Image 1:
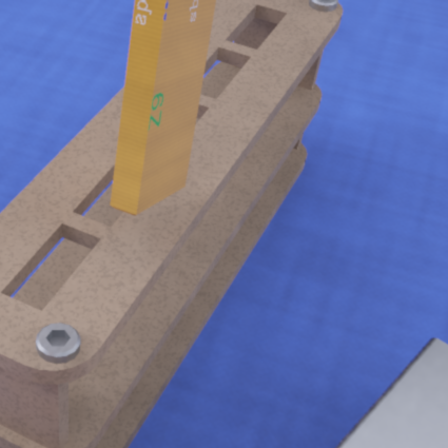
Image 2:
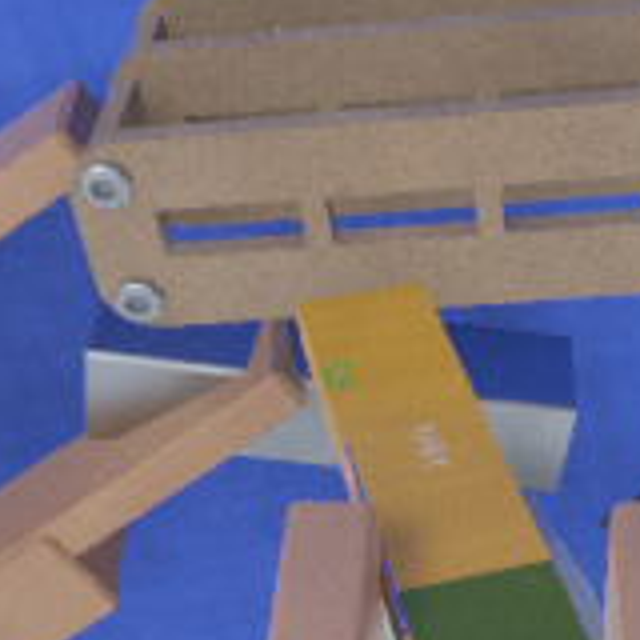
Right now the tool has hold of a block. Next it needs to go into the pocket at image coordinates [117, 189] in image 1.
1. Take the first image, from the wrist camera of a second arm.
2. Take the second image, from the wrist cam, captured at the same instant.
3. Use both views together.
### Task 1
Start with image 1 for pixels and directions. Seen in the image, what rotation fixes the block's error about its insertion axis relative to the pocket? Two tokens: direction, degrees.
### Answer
anticlockwise 5

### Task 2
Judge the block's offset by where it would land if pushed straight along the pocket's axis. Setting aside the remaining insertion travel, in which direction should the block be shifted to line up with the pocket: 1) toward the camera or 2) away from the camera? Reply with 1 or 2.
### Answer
2

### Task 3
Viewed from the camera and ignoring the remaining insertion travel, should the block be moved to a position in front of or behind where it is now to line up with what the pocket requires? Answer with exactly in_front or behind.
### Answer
behind

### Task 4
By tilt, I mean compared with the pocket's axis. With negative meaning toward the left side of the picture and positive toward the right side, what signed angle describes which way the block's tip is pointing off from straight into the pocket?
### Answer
-4°

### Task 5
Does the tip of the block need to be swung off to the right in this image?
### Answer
Yes.

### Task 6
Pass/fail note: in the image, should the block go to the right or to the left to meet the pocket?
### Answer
To the left

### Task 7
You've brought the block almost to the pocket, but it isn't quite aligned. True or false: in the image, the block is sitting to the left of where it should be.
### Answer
False

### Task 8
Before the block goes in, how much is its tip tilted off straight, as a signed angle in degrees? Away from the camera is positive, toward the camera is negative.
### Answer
-17°
